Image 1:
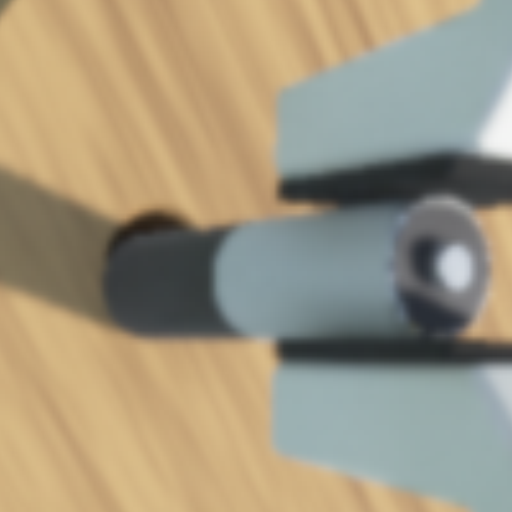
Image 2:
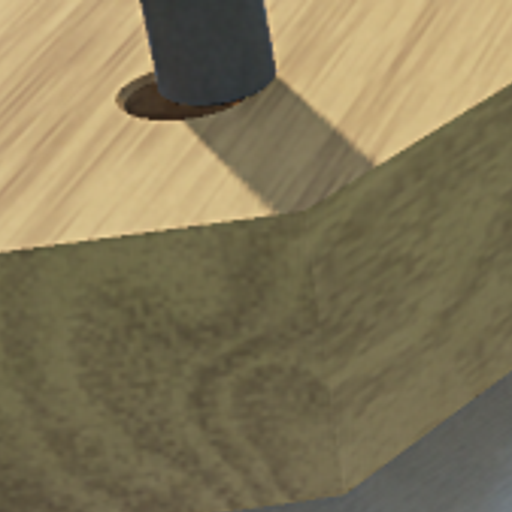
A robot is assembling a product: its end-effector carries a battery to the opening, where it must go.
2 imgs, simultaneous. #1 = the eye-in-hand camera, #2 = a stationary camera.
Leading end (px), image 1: [146, 287]
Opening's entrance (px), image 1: [159, 263]
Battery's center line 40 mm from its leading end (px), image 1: [407, 270]
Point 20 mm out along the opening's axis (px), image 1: [271, 261]
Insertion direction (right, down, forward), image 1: [-0.59, -0.05, 0.80]
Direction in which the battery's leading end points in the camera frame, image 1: [-0.59, -0.01, 0.80]
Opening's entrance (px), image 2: [185, 91]
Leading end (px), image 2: [218, 82]
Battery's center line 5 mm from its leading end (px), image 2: [207, 28]
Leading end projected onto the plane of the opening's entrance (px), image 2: [218, 86]
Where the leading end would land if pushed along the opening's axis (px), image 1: [145, 287]

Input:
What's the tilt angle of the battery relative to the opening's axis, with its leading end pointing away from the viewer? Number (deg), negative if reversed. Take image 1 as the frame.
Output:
0

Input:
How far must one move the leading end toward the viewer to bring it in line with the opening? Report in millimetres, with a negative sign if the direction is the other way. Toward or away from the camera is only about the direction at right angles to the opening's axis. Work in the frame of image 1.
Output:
-1.7

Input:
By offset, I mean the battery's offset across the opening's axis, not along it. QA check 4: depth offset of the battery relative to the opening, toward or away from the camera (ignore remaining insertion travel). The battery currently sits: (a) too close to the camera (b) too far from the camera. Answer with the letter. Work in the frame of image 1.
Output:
a

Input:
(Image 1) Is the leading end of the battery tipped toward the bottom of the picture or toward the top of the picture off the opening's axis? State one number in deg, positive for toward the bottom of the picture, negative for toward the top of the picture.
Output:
2

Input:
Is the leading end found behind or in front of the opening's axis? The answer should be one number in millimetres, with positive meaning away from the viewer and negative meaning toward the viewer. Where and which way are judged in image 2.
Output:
0.1
